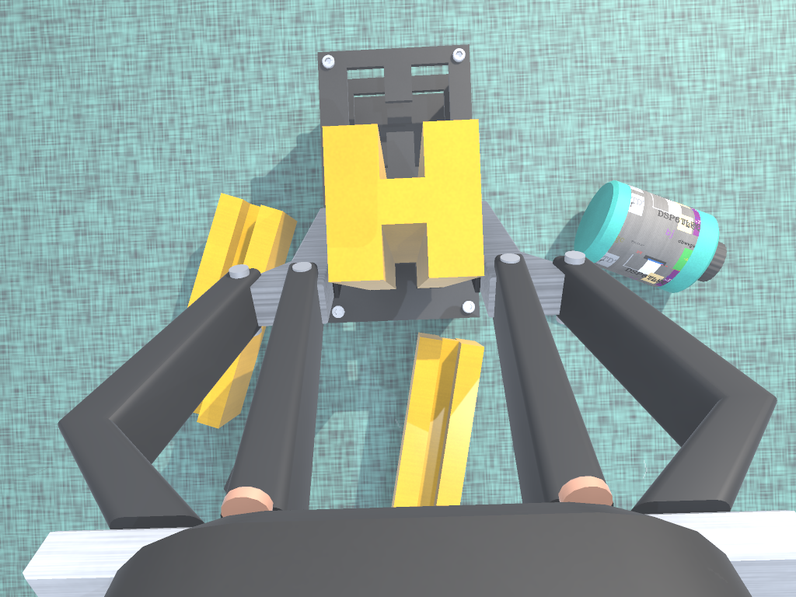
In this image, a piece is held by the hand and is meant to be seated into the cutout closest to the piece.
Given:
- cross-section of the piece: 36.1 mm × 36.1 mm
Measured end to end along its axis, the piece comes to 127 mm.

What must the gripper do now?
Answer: It's lined up and straight, so slide it straight in.
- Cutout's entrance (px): (404, 252)
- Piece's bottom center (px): (405, 252)
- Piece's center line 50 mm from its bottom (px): (404, 240)
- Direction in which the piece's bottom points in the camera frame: [0.02, -0.01, 1.00]
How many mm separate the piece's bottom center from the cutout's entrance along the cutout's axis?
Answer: Hard to tell when looking along the axis: roughly 0 to 15 mm. A side view would settle it.
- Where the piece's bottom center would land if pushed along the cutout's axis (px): (405, 253)
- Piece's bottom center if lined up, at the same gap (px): (404, 251)
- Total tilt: 0 deg
